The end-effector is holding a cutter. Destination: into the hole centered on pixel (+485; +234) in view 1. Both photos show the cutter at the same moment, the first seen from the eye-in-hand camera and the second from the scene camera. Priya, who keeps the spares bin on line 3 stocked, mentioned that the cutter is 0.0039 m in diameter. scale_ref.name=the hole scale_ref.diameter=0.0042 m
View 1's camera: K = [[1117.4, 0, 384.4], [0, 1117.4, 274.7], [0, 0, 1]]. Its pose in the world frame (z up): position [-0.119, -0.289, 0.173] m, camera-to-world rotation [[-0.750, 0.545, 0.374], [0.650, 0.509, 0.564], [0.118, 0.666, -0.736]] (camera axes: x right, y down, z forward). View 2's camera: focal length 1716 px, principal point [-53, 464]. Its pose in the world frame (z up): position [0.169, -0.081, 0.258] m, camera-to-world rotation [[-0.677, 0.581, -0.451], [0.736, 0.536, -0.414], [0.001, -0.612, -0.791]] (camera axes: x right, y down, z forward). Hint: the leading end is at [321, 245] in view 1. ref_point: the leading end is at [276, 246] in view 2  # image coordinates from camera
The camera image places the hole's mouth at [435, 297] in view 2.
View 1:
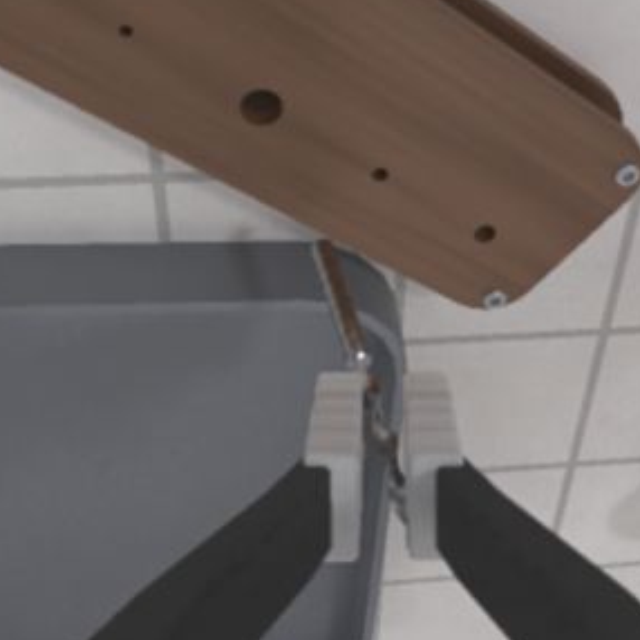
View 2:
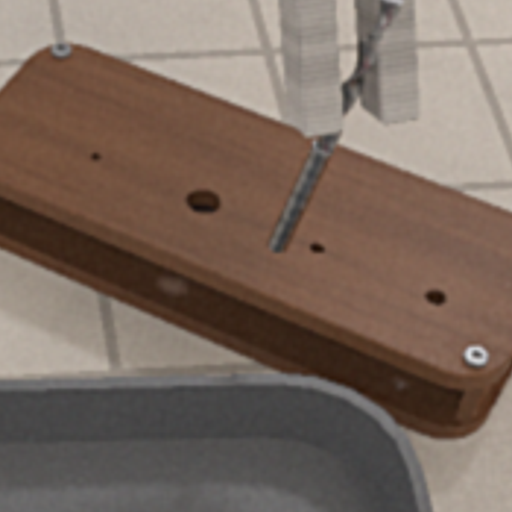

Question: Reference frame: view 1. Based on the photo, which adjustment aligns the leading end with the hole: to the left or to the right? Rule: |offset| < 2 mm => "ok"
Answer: right

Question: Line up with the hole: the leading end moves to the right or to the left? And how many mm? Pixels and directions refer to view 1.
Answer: right, 28.8 mm

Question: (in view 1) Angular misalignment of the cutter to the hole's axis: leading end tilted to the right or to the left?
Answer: left

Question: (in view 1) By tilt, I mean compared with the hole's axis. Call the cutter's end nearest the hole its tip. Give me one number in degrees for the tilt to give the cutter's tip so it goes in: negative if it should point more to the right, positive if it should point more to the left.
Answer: -7°

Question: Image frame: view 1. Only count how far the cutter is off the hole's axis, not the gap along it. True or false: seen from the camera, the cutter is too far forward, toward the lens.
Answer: True

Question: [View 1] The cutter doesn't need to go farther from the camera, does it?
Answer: Yes, it does.

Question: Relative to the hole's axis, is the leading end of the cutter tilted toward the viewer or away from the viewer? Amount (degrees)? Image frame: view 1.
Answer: toward, 6 degrees
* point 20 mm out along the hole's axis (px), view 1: [506, 308]
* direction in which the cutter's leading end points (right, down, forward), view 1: [-0.26, -0.70, 0.66]
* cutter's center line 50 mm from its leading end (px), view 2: [370, 45]
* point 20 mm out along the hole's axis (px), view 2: [460, 221]
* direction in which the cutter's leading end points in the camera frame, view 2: [-0.15, 0.56, 0.82]
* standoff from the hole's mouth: 8.9 mm
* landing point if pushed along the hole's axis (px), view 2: [269, 280]
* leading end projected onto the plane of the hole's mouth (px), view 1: [317, 212]
